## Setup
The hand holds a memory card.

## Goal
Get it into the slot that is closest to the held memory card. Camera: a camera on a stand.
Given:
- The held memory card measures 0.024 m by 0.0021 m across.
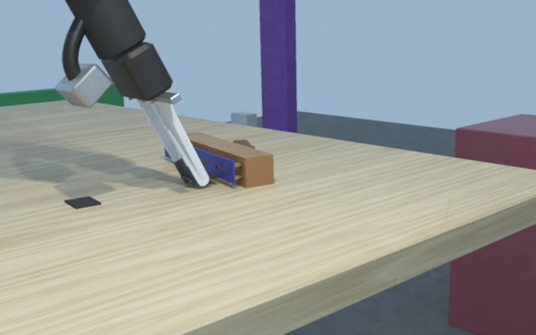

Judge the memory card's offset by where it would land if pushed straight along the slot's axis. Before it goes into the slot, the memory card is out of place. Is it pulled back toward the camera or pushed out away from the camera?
Pushed out
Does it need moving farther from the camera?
No.
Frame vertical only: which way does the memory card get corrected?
Toward the top
